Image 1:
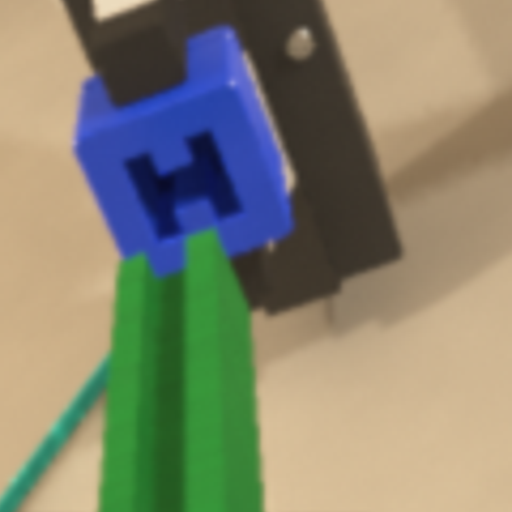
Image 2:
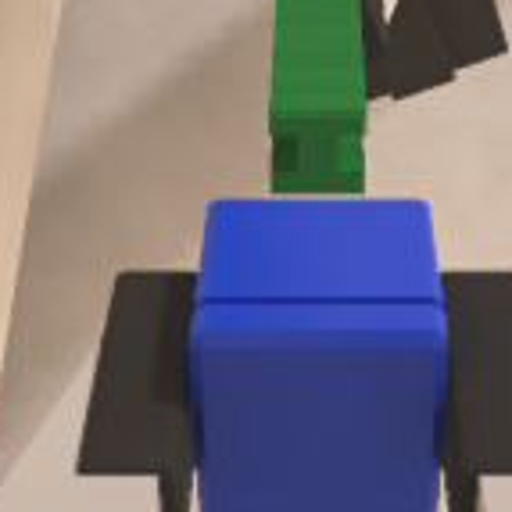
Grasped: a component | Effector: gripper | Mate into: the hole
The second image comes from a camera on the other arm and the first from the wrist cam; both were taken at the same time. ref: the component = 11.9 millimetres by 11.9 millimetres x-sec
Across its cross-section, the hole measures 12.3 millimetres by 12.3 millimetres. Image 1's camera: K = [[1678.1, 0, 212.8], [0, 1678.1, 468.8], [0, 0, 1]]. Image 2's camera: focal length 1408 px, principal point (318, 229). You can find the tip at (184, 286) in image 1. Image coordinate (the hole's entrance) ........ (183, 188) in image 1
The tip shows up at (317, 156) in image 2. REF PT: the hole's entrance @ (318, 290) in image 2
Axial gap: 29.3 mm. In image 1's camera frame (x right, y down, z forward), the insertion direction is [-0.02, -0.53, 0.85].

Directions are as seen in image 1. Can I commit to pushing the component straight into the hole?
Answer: Yes. It's lined up and straight, so push it straight in.
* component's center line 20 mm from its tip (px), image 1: (184, 369)
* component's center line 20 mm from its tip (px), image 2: (317, 85)
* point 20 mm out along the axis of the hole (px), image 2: (318, 194)
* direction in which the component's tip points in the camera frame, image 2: [0.00, 0.52, -0.85]
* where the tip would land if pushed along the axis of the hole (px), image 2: (317, 290)
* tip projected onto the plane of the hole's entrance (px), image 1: (184, 189)
